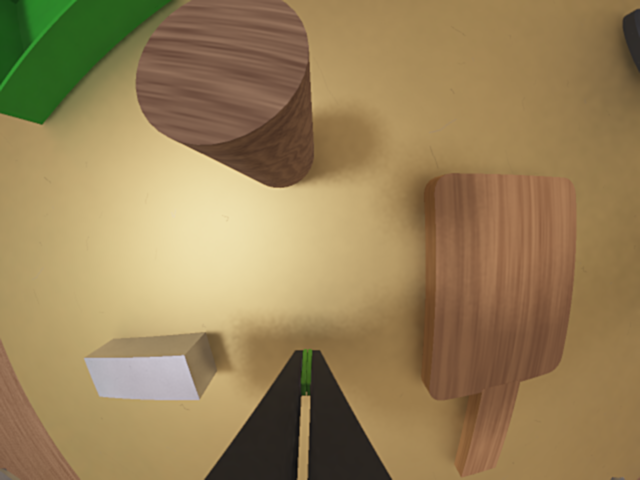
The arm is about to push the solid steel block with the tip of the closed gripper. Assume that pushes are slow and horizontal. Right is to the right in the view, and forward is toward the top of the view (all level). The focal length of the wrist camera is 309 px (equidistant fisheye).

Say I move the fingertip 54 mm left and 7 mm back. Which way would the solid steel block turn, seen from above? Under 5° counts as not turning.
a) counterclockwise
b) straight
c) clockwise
b

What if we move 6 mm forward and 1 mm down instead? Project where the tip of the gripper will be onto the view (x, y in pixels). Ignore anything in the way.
[307, 340]

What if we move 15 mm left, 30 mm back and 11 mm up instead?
[275, 418]

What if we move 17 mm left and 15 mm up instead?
[265, 370]

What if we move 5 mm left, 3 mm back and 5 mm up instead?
[297, 366]

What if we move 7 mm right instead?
[323, 354]

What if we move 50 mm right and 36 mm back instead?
[405, 411]
